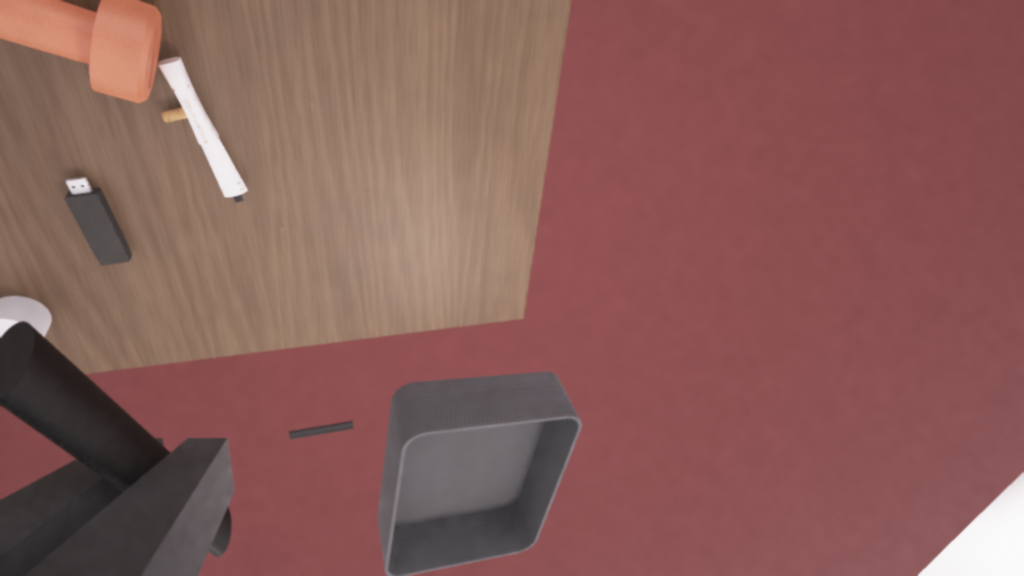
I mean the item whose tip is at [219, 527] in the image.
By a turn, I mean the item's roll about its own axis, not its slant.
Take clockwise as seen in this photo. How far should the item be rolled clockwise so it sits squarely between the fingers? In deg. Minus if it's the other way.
+18.3
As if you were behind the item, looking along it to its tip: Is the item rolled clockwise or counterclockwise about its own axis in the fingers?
counterclockwise
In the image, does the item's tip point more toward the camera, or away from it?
away
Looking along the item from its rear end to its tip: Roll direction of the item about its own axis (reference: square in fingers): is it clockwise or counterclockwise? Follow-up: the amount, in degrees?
18.3° counterclockwise
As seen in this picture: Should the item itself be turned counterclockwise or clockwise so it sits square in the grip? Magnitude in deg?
18.3° clockwise
